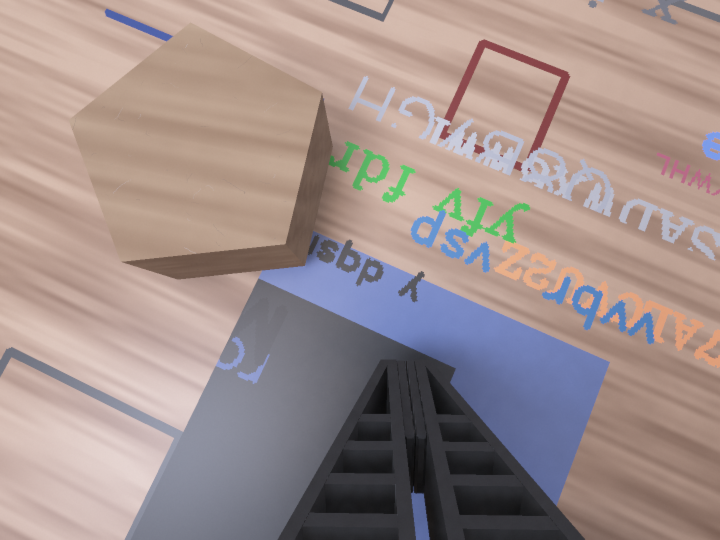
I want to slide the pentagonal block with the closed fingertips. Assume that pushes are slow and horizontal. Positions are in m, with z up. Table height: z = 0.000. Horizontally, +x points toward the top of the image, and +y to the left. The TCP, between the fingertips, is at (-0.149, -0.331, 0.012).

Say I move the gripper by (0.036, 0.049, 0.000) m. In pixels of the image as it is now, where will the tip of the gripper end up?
(205, 234)

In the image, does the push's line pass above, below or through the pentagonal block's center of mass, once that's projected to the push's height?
Below it

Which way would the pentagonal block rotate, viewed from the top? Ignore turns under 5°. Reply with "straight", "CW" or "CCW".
CW

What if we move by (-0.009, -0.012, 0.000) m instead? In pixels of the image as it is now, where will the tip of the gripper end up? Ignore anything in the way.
(455, 424)

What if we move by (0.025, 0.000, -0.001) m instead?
(402, 277)

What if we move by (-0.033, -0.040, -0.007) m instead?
(575, 527)
